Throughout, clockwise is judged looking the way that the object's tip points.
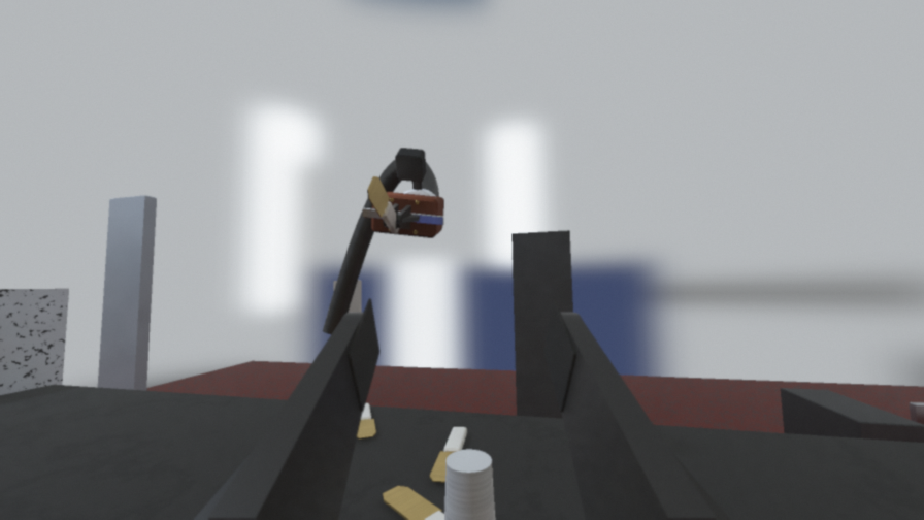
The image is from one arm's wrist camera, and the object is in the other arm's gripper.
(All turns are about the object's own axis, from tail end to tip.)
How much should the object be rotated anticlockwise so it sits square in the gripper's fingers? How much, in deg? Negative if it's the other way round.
-10
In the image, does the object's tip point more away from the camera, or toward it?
toward
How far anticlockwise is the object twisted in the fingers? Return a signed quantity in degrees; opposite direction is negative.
10
